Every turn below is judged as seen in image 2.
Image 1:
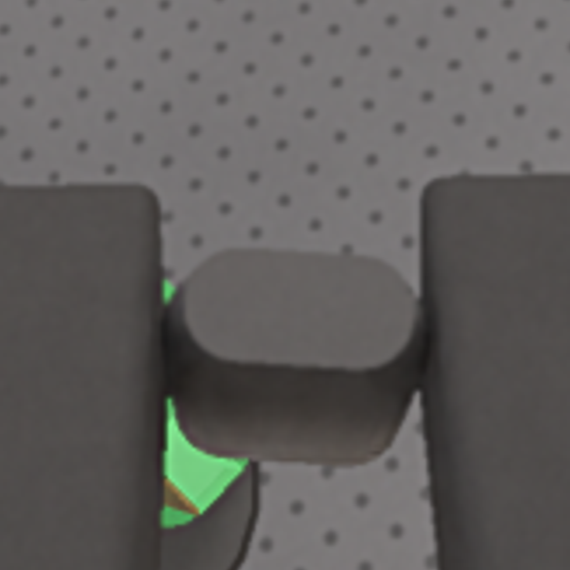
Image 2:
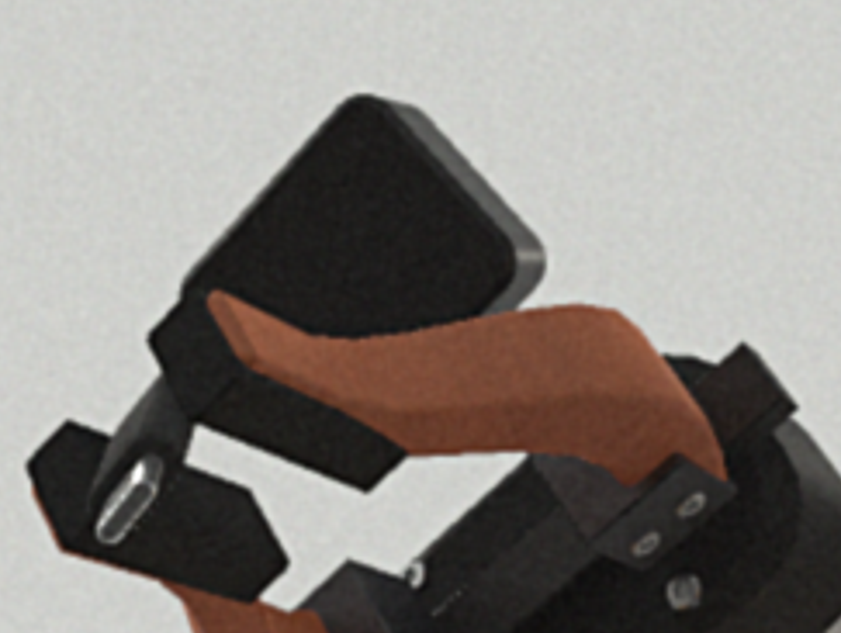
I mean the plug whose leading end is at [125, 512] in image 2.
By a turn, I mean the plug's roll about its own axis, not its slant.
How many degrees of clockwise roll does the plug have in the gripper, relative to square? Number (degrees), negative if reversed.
-4.7
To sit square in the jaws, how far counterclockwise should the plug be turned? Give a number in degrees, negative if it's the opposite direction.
-4.7
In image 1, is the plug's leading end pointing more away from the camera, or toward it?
Away
